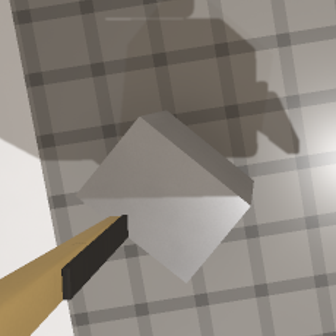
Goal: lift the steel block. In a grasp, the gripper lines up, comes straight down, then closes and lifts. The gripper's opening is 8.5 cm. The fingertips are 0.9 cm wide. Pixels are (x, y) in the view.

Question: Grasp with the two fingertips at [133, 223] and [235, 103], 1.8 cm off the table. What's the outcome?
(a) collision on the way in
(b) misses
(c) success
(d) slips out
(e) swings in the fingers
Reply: c
